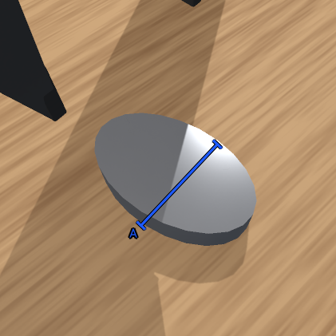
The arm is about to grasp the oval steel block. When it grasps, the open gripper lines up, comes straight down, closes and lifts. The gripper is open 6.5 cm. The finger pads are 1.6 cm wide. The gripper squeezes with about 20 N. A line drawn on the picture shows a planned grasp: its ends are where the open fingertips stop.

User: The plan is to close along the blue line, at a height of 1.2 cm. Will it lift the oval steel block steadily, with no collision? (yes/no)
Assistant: yes
